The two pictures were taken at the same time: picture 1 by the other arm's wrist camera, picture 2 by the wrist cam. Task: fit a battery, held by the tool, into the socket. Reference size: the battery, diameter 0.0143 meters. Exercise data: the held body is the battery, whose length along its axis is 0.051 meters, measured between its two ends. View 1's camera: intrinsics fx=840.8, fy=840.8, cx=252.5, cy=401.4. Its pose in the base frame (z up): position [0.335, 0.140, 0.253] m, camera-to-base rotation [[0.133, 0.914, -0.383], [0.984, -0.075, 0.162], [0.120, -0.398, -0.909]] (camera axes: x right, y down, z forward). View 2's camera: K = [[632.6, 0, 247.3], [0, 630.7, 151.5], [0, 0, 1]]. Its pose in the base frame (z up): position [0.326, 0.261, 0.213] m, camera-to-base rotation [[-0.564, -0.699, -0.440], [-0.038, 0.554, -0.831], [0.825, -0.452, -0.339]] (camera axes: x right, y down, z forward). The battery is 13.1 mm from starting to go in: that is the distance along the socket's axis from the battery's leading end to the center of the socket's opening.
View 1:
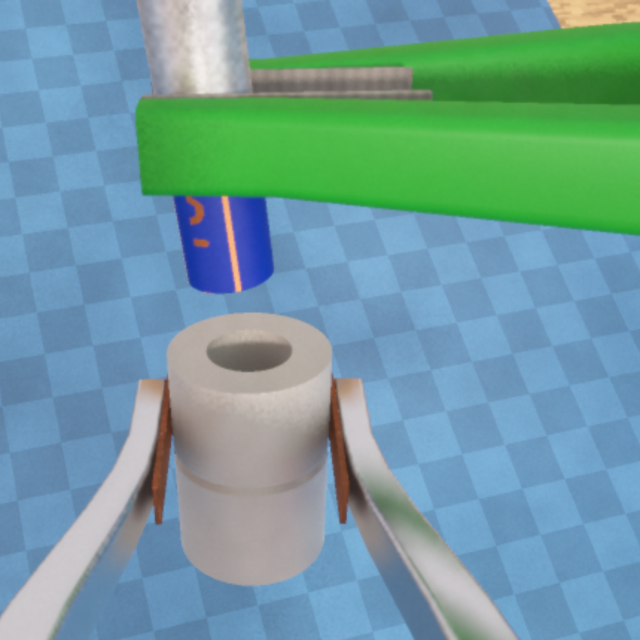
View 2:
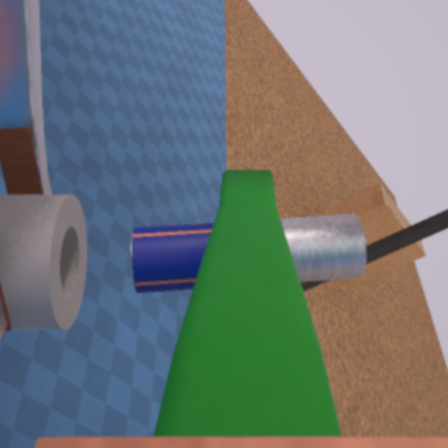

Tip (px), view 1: (231, 275)
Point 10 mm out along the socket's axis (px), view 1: (248, 296)
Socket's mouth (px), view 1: (249, 349)
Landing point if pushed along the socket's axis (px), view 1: (233, 345)
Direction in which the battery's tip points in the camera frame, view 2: [-0.99, 0.05, -0.10]
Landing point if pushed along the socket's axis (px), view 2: (74, 260)
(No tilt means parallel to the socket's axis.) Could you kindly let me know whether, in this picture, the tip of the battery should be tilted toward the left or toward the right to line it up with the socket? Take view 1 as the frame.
The tip should be tilted toward the left.
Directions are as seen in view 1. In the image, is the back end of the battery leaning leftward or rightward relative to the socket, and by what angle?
Leftward, 7°
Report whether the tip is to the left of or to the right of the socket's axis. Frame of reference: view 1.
Left
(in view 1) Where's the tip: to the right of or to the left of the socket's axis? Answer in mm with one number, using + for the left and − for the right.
2.7
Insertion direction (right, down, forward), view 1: [0.01, 0.84, 0.54]
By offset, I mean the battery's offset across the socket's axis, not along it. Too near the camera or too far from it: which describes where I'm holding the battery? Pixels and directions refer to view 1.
Too far from it.
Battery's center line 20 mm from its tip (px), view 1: (212, 155)
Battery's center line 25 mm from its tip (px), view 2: (248, 252)
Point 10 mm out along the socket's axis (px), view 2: (117, 261)
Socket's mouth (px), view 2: (70, 261)
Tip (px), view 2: (134, 260)
